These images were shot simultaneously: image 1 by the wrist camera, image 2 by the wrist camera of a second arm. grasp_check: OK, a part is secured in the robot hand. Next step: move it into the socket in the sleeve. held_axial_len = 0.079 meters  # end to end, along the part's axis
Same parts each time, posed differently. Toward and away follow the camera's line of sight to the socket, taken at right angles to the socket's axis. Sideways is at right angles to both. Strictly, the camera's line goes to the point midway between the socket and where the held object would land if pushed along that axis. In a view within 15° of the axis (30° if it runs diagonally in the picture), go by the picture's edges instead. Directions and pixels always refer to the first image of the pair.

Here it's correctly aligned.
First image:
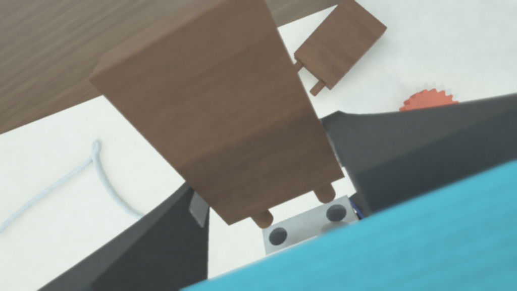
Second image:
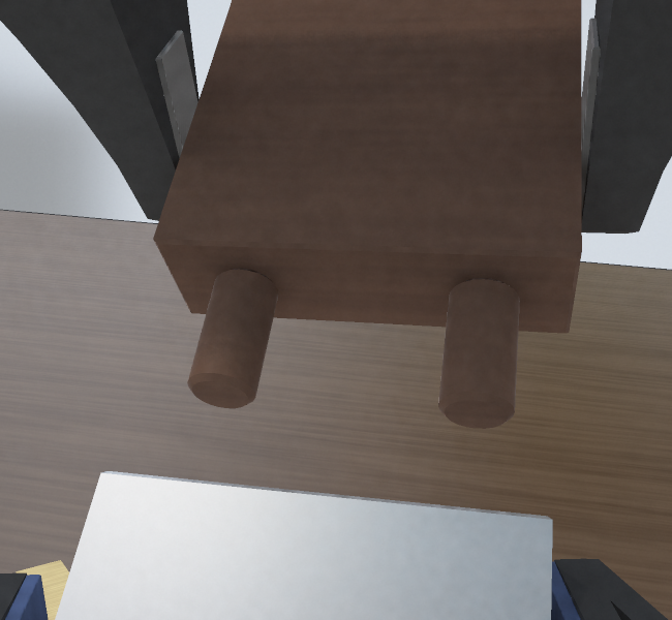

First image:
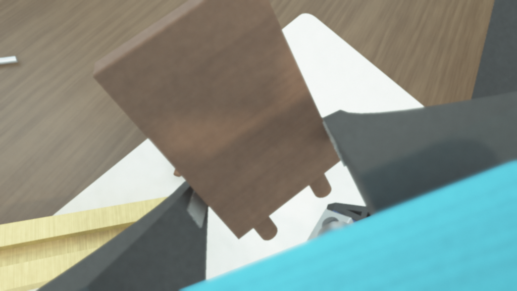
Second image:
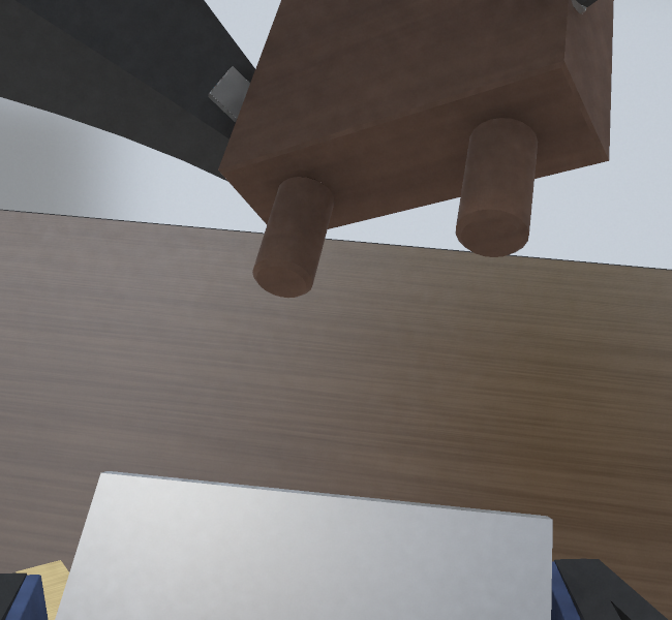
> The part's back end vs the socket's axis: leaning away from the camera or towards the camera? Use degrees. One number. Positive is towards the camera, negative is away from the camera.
-3
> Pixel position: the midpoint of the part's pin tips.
[296, 212]
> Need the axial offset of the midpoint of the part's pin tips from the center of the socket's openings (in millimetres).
28
